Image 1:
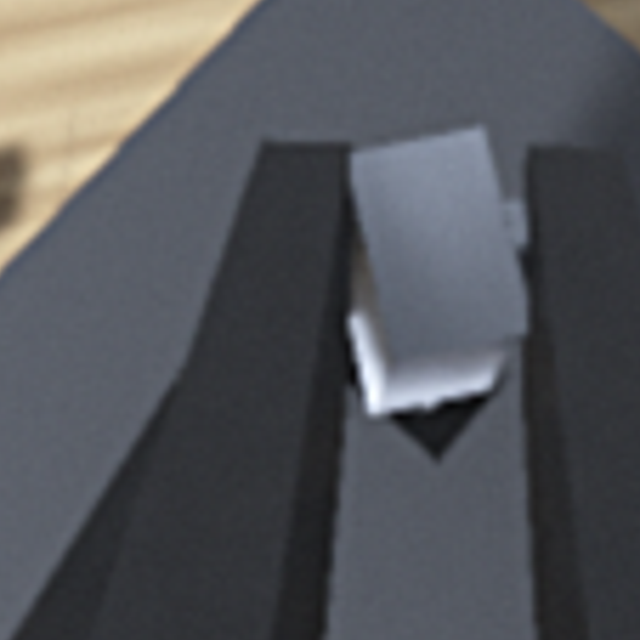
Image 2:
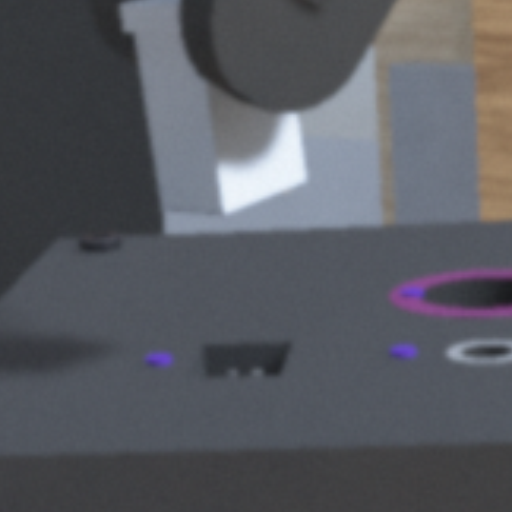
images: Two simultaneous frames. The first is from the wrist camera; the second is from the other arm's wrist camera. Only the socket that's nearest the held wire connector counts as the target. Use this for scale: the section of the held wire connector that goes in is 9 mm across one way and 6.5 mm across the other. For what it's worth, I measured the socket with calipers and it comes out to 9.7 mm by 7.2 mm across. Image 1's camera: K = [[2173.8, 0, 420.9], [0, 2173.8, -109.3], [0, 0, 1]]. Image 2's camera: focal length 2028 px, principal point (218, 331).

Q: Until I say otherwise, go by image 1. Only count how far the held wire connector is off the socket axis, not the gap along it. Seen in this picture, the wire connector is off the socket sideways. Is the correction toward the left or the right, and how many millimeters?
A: Toward the right, 1.5 mm
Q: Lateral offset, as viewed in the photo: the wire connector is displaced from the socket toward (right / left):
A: Left
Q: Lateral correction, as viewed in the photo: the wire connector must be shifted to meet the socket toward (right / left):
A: Right
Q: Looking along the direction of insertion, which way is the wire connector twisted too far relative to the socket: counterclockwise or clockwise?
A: clockwise
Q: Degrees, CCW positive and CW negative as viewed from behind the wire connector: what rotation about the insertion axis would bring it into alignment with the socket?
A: 36°
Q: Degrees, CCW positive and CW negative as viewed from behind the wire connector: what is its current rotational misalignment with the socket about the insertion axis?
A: -36°
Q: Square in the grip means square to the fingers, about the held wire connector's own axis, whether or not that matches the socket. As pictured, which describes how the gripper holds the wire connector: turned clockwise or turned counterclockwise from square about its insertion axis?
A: It's held turned counterclockwise from square.
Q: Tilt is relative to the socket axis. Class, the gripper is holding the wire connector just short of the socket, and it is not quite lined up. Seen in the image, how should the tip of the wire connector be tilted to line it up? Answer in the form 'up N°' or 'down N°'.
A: up 5°
